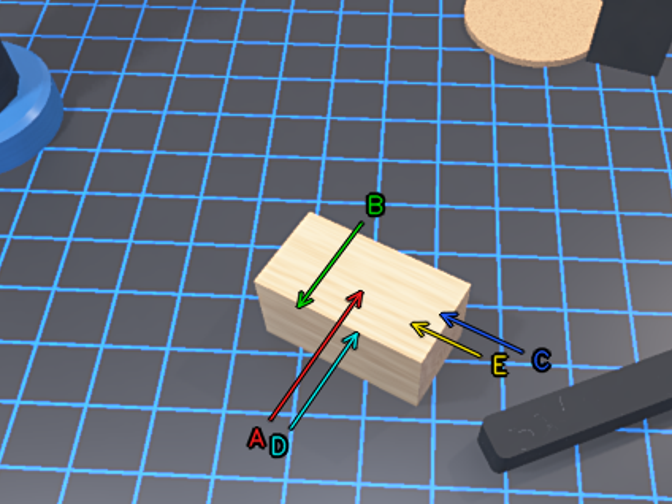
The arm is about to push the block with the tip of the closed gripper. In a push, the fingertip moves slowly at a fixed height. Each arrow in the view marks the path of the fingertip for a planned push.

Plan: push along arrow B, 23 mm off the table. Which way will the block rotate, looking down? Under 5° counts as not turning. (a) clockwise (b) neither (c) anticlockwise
c

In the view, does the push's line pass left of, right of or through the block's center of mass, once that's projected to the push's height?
Left of it

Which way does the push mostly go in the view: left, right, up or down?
down

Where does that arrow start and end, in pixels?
From (361, 223) to (298, 306)
